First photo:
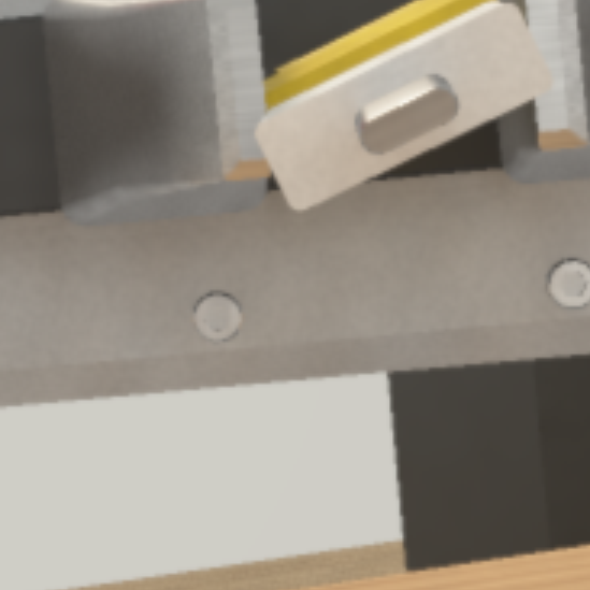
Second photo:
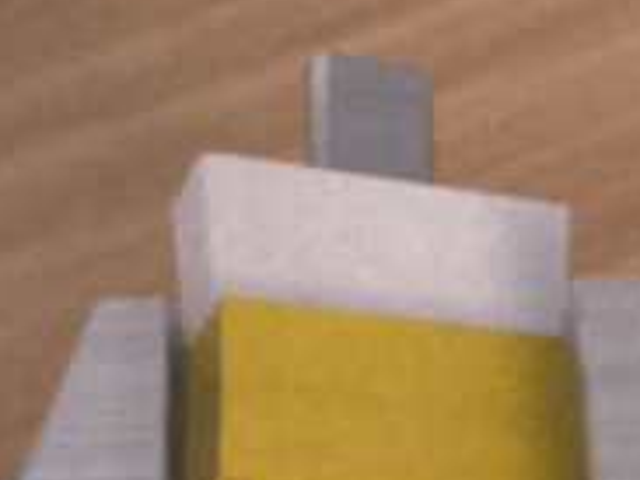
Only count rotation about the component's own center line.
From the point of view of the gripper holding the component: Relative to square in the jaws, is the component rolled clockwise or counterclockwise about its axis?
clockwise
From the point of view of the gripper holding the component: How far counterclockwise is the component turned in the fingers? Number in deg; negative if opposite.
-21
